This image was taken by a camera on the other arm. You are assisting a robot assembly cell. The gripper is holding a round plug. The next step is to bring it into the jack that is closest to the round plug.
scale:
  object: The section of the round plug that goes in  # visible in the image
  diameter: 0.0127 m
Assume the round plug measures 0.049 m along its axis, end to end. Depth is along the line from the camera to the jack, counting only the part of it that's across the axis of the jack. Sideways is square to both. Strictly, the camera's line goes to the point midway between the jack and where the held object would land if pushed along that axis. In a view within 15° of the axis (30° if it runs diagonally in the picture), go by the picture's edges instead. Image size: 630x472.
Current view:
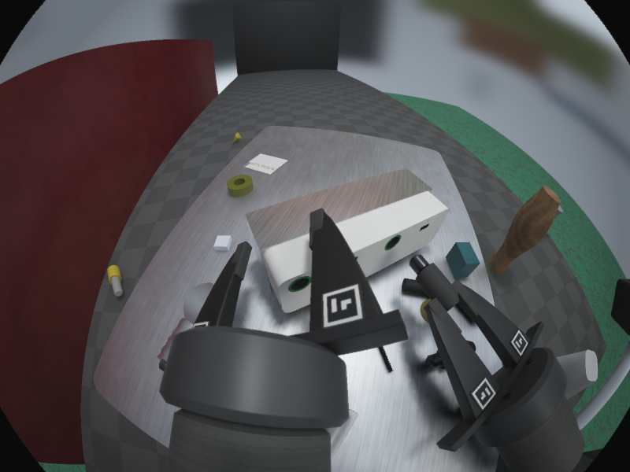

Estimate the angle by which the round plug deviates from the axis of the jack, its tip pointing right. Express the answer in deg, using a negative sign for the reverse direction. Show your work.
Tip at (413, 258)
30 mm back along its center line: (437, 287)
If it were straight, that would be at (438, 287)
The difference has a component of 0.5 px left
At about 1.35 px/mm, that's 0.5 / 1.35 = 0.4 mm
Its rear end leans asin(0.4 / 30) = 1° that way, so its tip points right
=> 1
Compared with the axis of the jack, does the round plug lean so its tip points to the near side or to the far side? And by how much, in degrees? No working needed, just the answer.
2° to the far side
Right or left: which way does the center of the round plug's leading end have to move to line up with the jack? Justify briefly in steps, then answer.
Tip at (413, 258), jack at (392, 242)
Gap along the axis ≈ 22.0 mm
Pushed straight in, it lands at (396, 239)
Its miss has a component of 5.2 px right
Scale that way ≈ 1.21 px/mm
Offset = 5.2 / 1.21 = 4.3 mm
=> Left
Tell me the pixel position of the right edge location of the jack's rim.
(398, 237)
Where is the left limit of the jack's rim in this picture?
(386, 248)
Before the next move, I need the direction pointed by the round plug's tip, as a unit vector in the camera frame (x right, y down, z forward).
[-0.43, -0.67, 0.61]
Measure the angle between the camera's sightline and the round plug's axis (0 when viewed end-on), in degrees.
73
